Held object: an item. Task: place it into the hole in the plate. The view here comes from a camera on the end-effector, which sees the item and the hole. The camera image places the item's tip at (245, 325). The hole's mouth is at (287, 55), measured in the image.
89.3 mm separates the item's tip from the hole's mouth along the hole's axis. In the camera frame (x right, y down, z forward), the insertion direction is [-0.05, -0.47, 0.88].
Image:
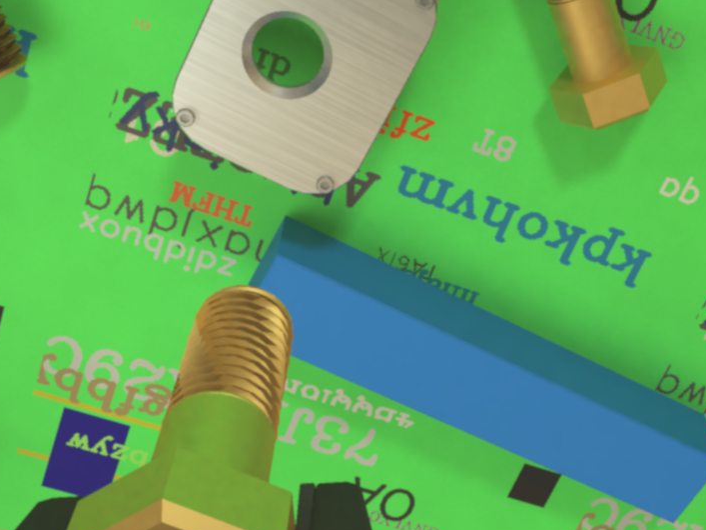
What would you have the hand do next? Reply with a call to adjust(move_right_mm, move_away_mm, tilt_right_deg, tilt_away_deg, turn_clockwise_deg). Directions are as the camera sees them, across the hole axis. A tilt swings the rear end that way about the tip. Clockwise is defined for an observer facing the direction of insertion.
adjust(-5.3, -16.8, 0, 0, 0)
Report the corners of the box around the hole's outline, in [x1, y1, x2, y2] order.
[250, 20, 323, 90]
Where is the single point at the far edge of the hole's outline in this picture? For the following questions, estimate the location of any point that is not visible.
(278, 89)
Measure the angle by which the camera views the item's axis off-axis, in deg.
31
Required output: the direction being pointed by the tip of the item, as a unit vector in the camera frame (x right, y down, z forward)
[-0.05, -0.47, 0.88]
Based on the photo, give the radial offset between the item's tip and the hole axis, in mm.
17.6
